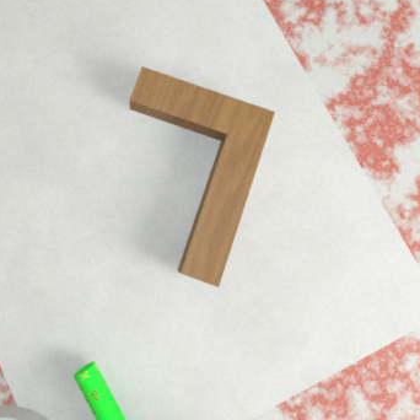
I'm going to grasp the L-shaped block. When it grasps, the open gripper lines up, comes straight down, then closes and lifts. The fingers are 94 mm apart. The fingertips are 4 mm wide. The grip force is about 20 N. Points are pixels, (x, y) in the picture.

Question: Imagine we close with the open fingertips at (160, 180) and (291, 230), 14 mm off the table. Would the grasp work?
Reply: Yes.
